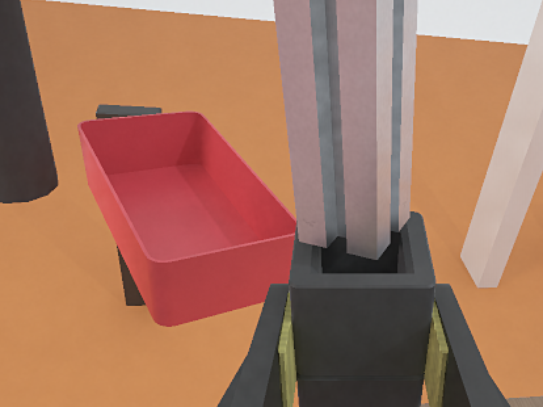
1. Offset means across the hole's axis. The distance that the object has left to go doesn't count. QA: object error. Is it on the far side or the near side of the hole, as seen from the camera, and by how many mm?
Far side, 1.5 mm
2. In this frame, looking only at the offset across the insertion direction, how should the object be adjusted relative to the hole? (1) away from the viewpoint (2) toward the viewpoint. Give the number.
2
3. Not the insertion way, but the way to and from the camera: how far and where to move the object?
1.5 mm closer to the camera
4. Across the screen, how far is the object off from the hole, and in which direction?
1.1 mm to the left
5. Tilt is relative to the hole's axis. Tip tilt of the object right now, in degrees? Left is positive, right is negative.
-2°
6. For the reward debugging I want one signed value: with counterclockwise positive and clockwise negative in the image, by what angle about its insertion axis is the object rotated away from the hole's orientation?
-26°
